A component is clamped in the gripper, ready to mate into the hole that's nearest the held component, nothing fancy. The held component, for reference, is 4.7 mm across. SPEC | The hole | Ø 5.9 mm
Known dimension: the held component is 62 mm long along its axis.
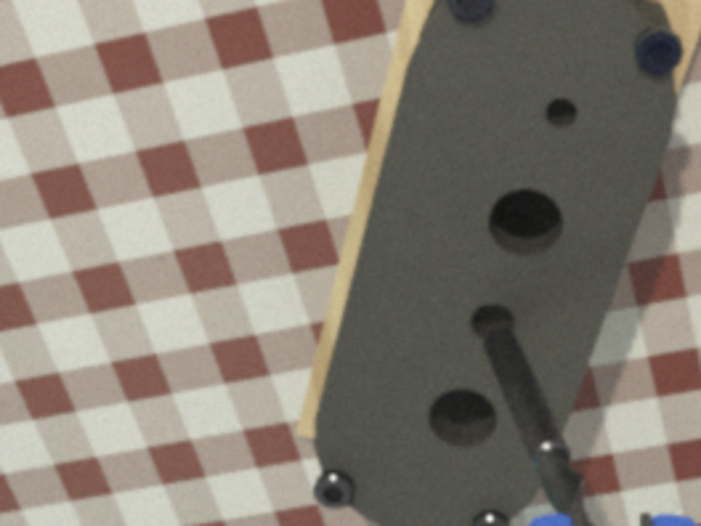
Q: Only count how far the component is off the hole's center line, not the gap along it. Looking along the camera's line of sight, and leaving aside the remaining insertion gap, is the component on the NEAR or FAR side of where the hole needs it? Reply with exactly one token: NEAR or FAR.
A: FAR
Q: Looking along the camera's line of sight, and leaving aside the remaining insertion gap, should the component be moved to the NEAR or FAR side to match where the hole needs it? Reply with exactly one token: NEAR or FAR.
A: NEAR
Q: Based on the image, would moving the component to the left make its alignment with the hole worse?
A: No
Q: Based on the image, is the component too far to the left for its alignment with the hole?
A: No
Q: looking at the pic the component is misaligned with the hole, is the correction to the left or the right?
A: to the left
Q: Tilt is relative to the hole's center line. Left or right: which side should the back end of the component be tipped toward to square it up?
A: Left
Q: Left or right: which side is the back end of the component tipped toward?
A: Right
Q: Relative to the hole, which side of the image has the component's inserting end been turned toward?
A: Left
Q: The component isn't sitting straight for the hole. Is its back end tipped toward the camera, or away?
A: Toward
